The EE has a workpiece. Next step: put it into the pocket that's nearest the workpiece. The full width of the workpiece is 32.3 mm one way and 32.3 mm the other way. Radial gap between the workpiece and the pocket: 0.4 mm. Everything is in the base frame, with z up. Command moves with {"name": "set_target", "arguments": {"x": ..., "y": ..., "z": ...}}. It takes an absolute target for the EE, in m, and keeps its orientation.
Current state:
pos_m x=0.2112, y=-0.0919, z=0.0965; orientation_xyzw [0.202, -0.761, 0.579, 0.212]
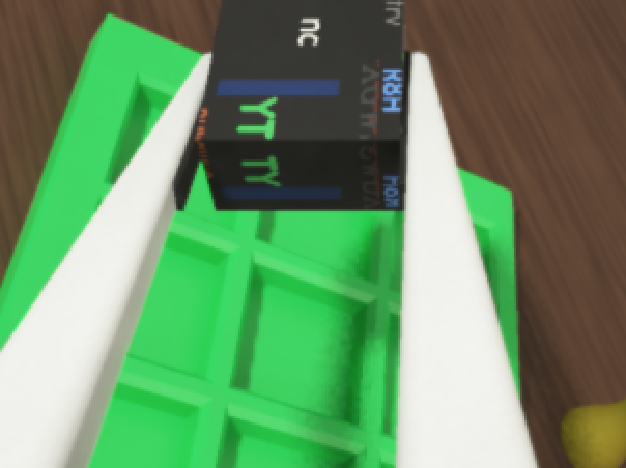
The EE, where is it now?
x=0.2112, y=-0.0919, z=0.0965
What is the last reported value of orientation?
[0.202, -0.761, 0.579, 0.212]
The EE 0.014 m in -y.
{"name": "set_target", "arguments": {"x": 0.2112, "y": -0.1059, "z": 0.0965}}
